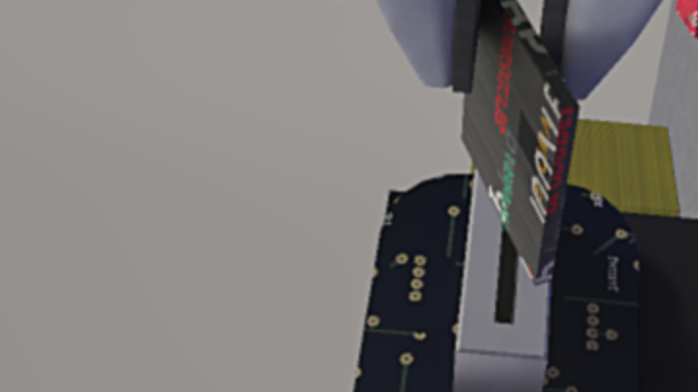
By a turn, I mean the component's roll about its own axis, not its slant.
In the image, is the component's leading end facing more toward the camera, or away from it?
away

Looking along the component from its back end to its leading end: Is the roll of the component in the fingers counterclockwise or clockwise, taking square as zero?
counterclockwise

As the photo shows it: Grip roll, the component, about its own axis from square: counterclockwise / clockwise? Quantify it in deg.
26.6 degrees counterclockwise

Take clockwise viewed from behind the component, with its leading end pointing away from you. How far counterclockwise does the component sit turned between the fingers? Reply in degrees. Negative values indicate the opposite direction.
+26.6

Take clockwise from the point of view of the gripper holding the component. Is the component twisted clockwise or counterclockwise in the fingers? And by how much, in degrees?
26.6 degrees counterclockwise
